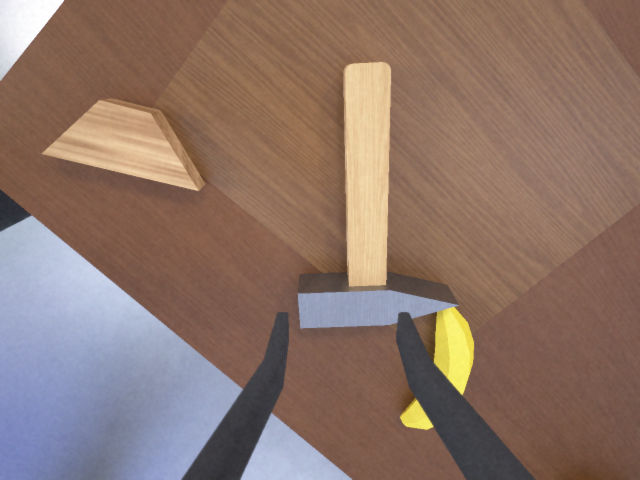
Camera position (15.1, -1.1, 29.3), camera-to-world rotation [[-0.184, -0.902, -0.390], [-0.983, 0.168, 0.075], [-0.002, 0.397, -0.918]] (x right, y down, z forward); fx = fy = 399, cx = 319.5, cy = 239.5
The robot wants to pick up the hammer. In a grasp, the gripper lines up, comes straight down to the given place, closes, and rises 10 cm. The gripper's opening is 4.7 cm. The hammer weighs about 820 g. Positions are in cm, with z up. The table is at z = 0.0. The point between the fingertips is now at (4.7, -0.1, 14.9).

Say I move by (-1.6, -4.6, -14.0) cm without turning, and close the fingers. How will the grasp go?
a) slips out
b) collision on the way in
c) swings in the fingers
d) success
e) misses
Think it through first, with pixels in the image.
Open fingertips: (366, 225) and (427, 226)
Their height above the table: 0.9 cm
Way in: a finger hits the hammer at (368, 224).
Answer: b
